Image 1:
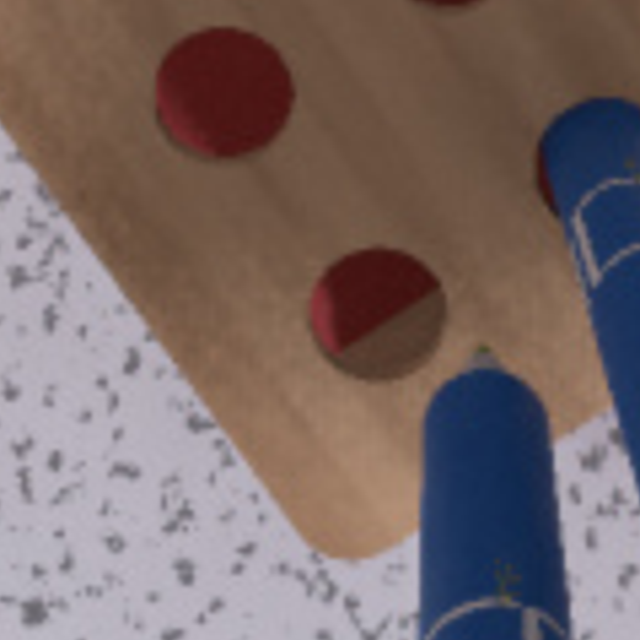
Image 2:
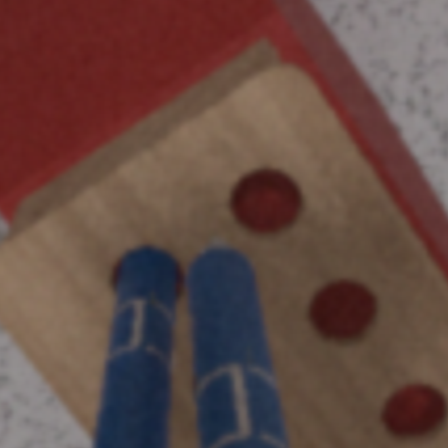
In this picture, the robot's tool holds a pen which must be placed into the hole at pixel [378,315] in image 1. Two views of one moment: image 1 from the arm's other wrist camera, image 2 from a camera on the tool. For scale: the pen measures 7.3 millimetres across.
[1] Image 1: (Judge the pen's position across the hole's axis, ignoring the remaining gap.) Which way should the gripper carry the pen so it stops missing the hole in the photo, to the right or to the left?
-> It should carry it to the left.

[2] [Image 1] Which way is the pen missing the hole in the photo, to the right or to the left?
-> It's missing it to the right.

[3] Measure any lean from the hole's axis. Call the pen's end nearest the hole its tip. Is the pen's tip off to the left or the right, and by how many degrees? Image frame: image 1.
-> The right, 2.2°
